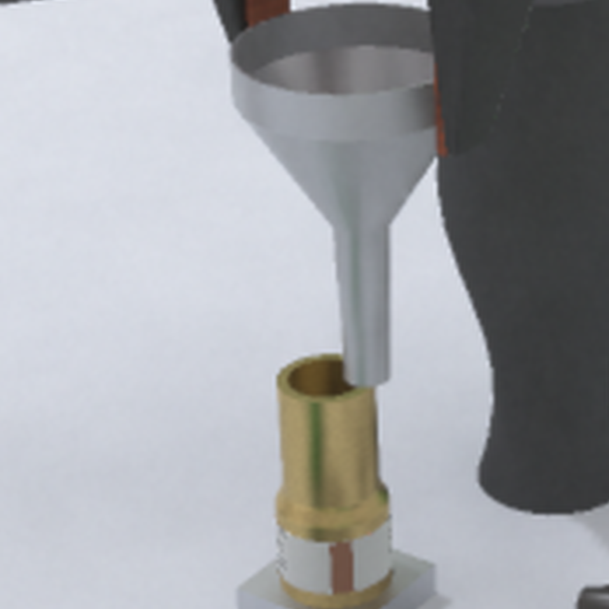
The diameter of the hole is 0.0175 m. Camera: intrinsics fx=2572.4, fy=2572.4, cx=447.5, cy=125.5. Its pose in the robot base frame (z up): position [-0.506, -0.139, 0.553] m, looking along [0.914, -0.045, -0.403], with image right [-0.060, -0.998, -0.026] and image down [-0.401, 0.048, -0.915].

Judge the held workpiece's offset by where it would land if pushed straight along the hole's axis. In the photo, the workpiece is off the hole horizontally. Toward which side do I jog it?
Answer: The left side
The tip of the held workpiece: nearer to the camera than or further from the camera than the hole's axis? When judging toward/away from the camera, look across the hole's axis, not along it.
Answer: Nearer
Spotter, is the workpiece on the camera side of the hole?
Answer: Yes
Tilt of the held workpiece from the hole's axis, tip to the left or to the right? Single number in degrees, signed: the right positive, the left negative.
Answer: 0
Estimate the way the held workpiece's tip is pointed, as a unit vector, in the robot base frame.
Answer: [0.00, 0.00, -1.00]
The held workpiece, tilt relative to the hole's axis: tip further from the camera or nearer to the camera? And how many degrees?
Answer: 0°
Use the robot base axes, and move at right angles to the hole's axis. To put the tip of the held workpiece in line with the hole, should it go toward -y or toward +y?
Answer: +y
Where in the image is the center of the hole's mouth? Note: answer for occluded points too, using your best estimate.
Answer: (326, 377)
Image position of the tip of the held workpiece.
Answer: (368, 376)
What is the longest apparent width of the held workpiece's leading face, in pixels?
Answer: 46 px
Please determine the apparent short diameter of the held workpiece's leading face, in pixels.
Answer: 22 px
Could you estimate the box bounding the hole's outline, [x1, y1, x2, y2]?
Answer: [287, 359, 364, 397]
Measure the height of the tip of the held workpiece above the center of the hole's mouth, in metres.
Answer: 0.005 m
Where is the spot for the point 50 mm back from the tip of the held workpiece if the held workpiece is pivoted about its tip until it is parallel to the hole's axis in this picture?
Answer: (358, 170)
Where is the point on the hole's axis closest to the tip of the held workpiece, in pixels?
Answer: (325, 359)
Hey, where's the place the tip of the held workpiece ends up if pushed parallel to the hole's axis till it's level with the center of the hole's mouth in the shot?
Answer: (368, 394)
